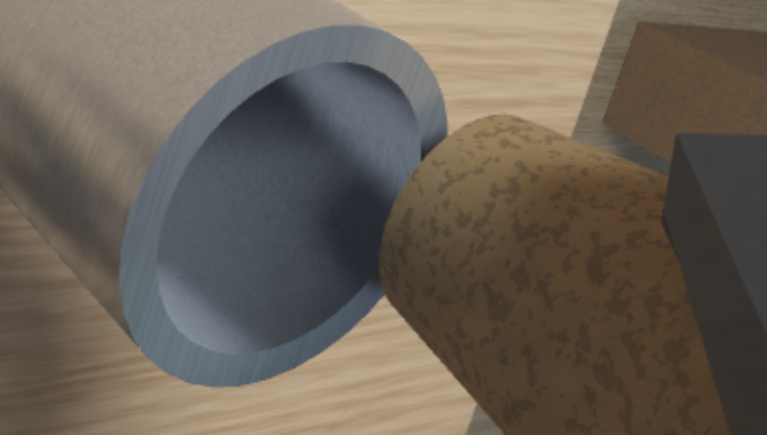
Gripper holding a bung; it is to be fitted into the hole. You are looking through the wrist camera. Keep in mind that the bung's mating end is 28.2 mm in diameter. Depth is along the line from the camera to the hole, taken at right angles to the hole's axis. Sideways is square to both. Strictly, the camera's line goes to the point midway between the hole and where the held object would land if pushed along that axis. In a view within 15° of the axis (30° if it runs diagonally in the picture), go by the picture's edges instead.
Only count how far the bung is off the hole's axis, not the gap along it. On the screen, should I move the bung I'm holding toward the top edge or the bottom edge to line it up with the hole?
bottom
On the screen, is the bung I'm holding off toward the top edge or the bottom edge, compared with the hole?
top
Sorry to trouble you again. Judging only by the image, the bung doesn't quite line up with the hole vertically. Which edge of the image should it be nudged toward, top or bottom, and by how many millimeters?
Bottom, 8.9 mm
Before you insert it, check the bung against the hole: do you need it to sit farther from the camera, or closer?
Closer
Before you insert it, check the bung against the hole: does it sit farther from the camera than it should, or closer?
Farther
